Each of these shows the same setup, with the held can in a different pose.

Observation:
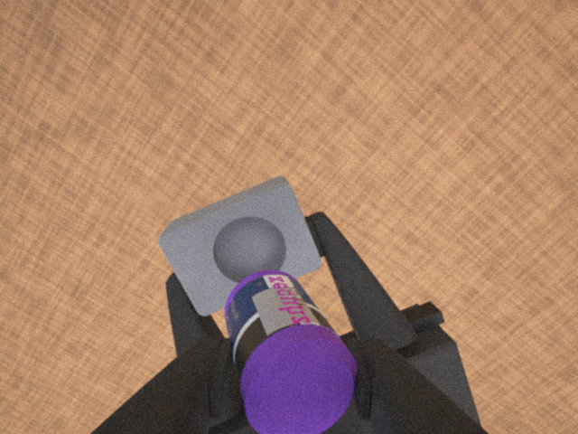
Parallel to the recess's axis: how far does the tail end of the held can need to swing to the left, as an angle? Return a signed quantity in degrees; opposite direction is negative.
11.2
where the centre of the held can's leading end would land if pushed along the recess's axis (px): (261, 270)
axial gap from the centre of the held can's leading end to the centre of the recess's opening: 21 mm

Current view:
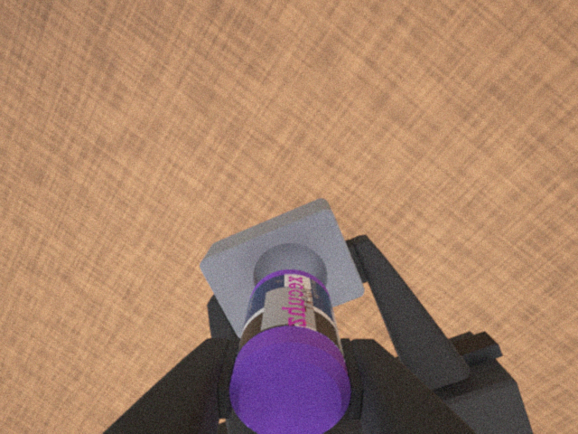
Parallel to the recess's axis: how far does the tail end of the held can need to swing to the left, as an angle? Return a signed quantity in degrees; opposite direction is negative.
0.0
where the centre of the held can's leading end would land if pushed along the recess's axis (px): (290, 278)
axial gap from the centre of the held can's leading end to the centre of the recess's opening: 15 mm

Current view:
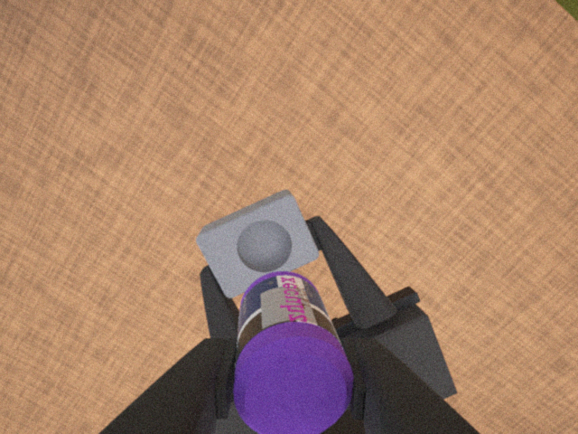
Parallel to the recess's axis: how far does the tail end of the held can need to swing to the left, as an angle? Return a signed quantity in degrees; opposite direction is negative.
0.0
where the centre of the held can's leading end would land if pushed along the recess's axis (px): (270, 245)
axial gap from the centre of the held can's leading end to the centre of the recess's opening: 53 mm

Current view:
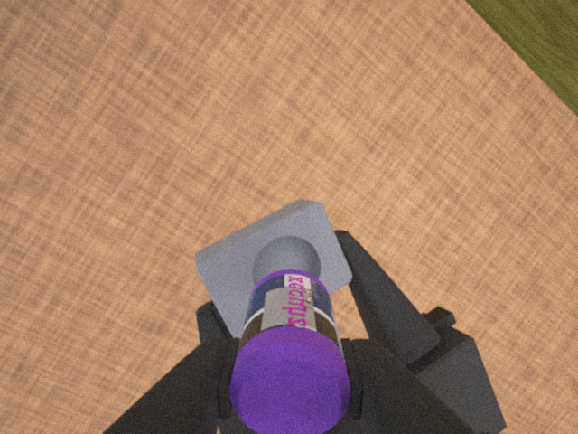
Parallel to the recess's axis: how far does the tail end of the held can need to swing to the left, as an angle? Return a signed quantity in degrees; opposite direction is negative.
-18.0
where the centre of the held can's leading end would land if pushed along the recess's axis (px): (273, 282)
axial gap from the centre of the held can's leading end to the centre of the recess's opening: 18 mm

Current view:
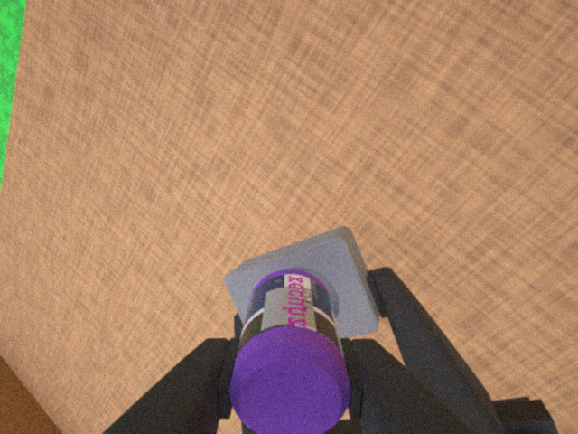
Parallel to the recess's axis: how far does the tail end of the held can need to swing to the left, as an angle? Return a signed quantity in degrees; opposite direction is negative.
17.1
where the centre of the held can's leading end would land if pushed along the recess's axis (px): (305, 280)
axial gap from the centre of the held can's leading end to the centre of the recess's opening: 16 mm

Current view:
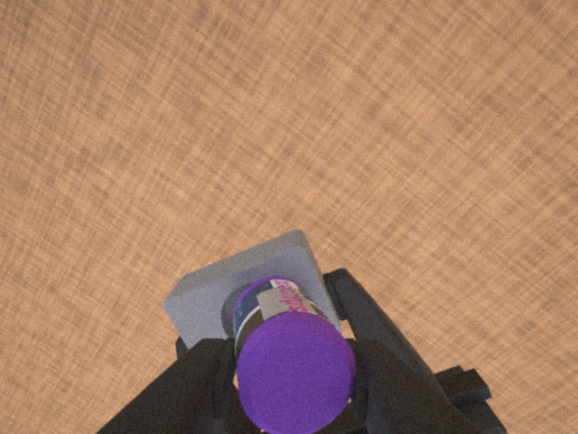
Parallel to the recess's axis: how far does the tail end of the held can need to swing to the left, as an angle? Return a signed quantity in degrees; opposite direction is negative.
10.4
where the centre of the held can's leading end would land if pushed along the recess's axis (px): (274, 304)
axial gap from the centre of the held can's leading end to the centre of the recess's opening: 5 mm

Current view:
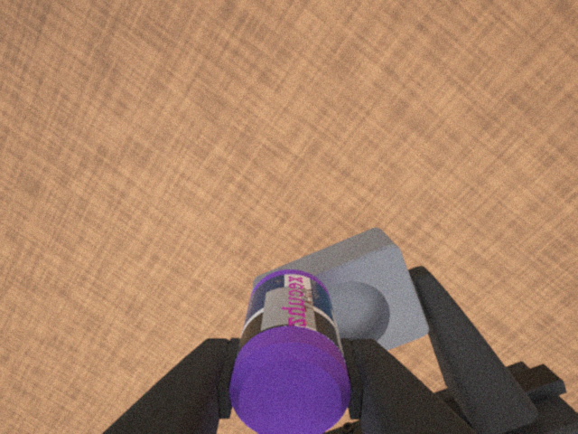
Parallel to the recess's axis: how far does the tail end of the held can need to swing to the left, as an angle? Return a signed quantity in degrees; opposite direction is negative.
-1.9
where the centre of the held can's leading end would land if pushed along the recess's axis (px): (289, 298)
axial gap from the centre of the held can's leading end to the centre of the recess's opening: 3 mm
